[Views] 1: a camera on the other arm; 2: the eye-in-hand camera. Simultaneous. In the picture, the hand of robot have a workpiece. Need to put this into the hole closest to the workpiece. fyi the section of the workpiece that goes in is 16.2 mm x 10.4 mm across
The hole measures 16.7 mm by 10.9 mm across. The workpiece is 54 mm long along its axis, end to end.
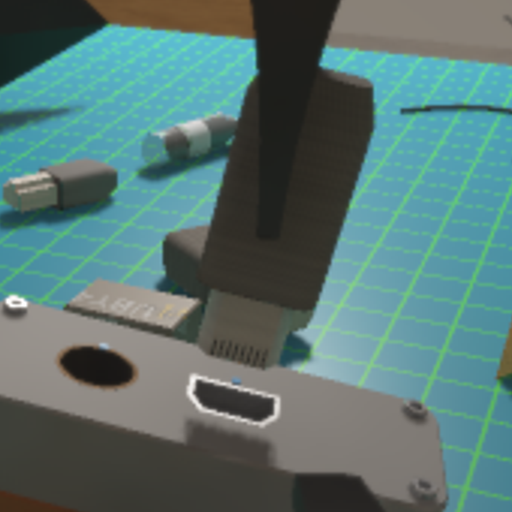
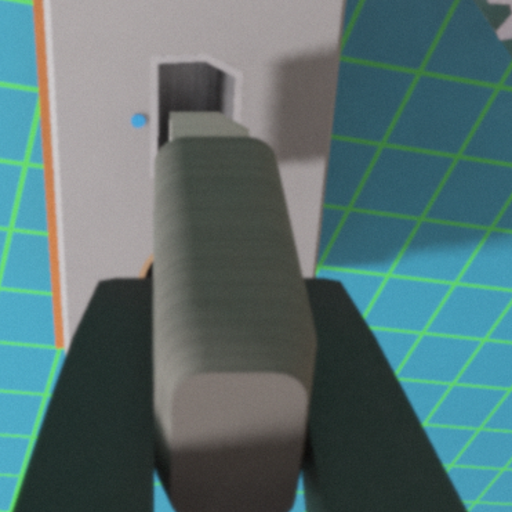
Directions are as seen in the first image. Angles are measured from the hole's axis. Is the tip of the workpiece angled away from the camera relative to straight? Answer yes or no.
no
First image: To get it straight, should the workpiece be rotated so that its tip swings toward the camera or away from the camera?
Away from the camera
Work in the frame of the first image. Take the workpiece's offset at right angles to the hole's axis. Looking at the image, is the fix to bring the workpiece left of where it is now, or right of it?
The fix is to bring it right.
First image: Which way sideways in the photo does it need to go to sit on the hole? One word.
right
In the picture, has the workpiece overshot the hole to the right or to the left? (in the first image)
It has overshot to the left.
